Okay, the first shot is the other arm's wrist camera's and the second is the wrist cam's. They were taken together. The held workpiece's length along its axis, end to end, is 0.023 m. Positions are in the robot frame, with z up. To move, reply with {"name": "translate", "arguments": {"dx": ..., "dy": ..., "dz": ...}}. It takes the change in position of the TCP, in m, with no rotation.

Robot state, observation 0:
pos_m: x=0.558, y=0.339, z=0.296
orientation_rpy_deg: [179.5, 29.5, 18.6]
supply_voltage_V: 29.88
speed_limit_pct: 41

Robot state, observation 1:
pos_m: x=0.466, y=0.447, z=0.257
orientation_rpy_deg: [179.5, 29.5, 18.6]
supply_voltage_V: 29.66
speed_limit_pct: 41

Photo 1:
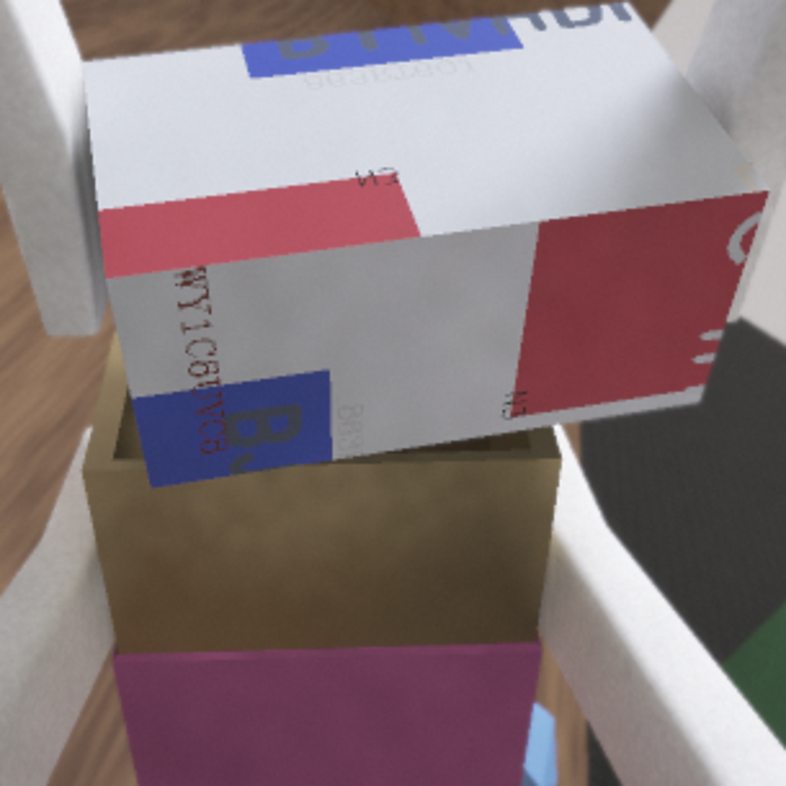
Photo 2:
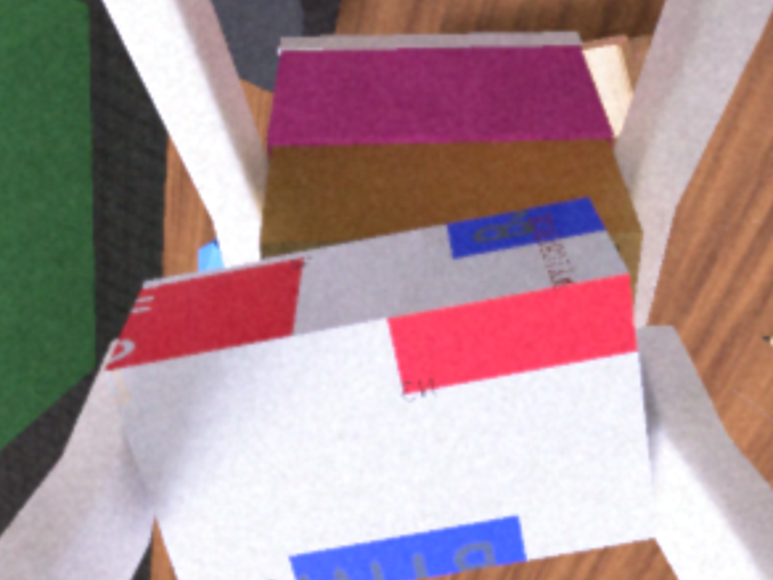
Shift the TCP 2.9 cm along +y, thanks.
{"name": "translate", "arguments": {"dx": 0.000, "dy": 0.029, "dz": 0.000}}
